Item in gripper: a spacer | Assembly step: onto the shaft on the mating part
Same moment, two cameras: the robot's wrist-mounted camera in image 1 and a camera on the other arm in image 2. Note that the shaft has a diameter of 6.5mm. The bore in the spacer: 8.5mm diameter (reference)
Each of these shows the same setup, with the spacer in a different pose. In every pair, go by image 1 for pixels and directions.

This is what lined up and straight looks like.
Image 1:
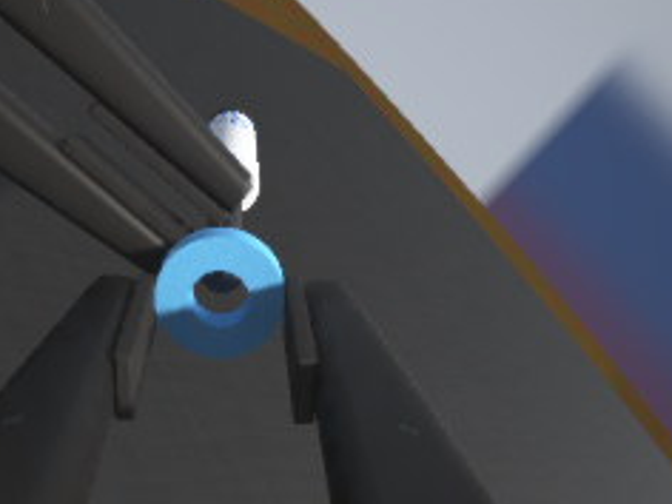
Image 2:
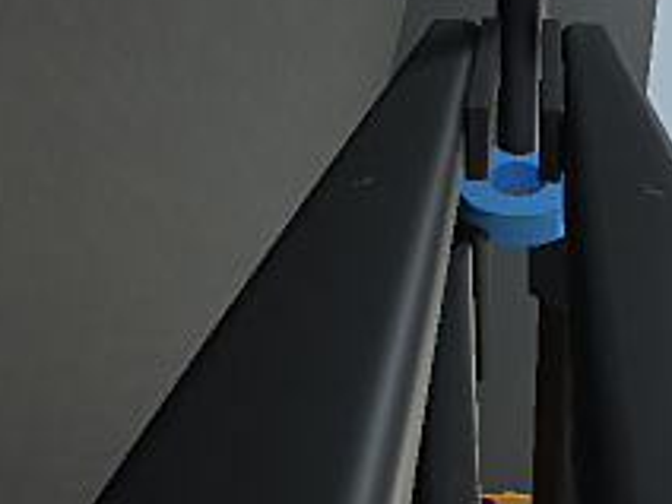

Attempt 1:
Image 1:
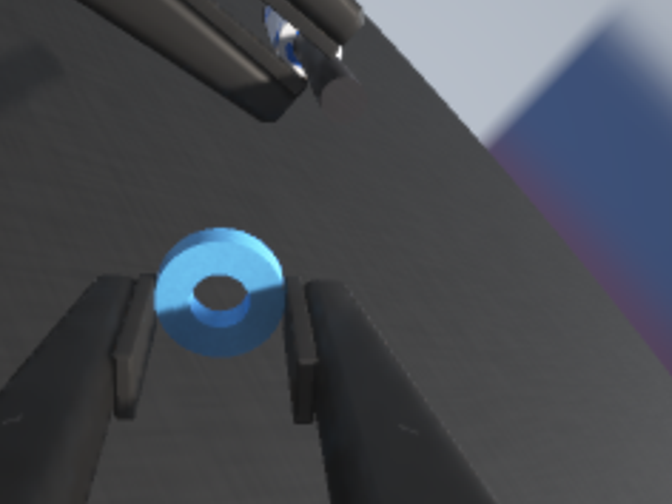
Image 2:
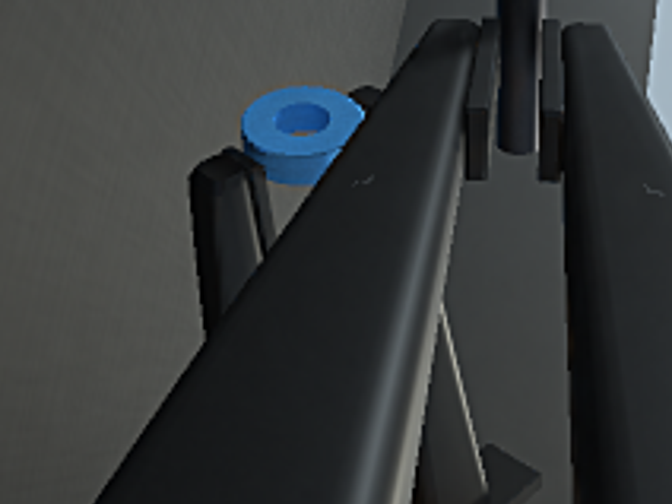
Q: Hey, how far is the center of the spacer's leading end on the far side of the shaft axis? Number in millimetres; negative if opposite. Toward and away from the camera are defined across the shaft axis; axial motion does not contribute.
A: 24
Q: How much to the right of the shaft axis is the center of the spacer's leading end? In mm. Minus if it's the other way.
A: -22
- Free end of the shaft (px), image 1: [343, 100]
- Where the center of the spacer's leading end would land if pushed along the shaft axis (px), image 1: [220, 283]
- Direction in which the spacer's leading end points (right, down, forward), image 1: [-0.03, -0.40, 0.92]

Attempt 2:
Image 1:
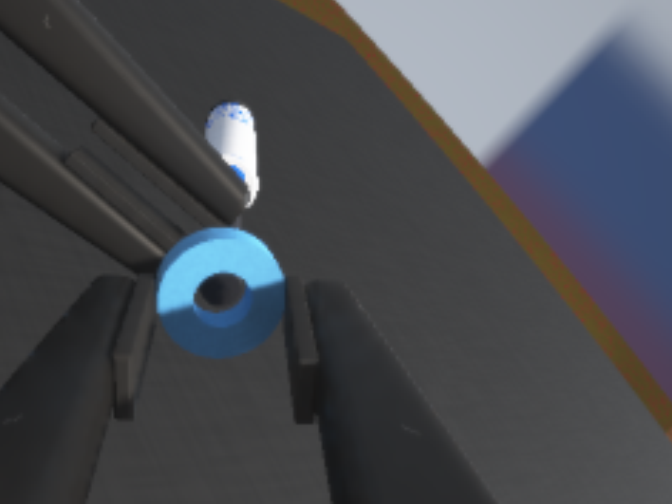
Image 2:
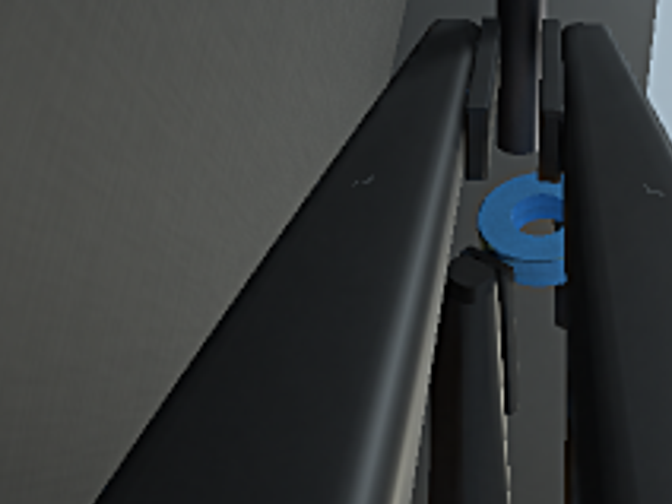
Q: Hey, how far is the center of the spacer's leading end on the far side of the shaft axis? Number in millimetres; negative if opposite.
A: -4
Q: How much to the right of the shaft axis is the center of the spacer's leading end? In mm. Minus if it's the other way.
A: 0
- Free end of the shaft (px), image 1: [220, 287]
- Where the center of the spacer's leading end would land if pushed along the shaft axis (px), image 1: [219, 261]
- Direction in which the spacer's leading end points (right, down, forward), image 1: [-0.18, -0.34, 0.92]
